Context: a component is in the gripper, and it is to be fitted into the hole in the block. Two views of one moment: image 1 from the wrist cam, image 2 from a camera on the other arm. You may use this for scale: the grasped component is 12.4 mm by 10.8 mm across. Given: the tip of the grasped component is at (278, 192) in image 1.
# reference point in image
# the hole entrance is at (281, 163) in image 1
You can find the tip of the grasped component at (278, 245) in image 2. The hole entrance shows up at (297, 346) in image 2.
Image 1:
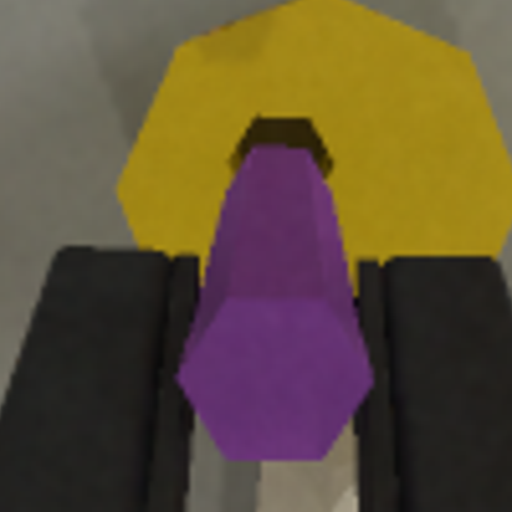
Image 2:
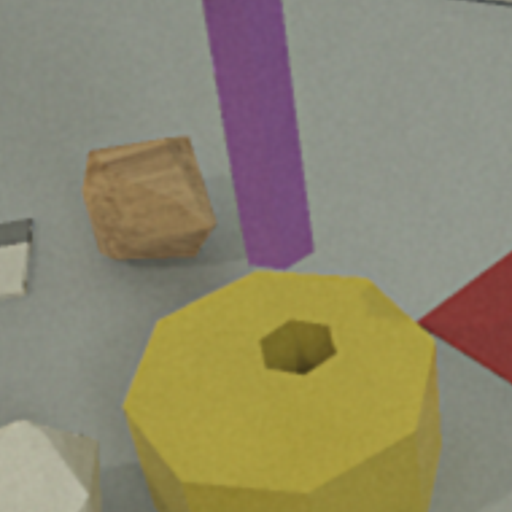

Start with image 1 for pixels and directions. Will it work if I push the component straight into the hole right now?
Yes. It's lined up and straight, so slide it straight in.
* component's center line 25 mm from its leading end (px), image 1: (278, 228)
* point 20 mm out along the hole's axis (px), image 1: (280, 185)
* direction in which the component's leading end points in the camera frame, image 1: [-0.02, 0.05, 1.00]
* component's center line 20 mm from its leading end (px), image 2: (263, 146)
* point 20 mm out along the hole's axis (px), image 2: (283, 259)
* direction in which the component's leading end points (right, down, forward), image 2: [0.02, 0.63, 0.78]
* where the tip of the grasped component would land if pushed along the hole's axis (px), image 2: (295, 346)
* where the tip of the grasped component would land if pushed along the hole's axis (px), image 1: (280, 166)
